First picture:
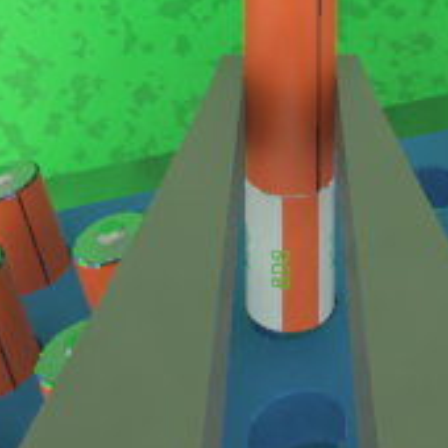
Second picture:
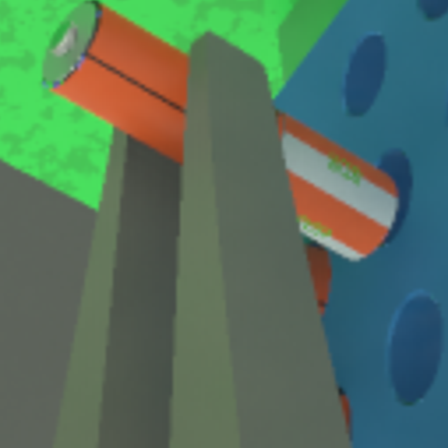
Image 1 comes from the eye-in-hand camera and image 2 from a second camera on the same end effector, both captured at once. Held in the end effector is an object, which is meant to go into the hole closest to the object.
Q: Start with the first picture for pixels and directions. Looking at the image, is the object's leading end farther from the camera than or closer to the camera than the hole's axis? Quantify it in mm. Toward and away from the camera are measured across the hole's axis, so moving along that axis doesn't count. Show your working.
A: The first picture: tip at [289, 305], hole at [294, 306]
The second picture: tip at [367, 216], hole at [385, 197]
Let g be the gap along the axis, d the offset away from the first picture's camera, and s the offset to the right in the first picture
s ≈ -0.5 mm
In the first picture it looks 0.2 mm out along the axis: 0.79 g + 0.61 d = 0.2
In the second picture it looks 2.6 mm across the axis (down is positive): -0.59 d - 0.81 s = 2.6
Solving: g = 3.1 mm, d = -3.7 mm
Answer: 3.7 mm closer

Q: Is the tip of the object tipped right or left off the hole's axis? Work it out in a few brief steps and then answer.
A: Tip at [289, 305]
30 mm back along its center line: [289, 77]
If it were straight, that would be at [230, 89]
The difference has a component of 60.7 px right
At about 8.78 px/mm, that's 60.7 / 8.78 = 6.9 mm
Its back end leans asin(6.9 / 30) = 13° that way, so its tip points left
Answer: Left
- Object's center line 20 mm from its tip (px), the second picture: [238, 140]
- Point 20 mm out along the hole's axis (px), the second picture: [238, 151]
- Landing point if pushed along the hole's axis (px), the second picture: [391, 223]
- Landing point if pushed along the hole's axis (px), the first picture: [295, 327]

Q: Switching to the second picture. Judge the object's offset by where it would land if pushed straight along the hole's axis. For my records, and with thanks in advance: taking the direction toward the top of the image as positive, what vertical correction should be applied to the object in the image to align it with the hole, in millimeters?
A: +2.7 mm

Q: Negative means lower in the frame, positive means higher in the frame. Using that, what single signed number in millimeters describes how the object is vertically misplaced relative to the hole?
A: -2.7 mm
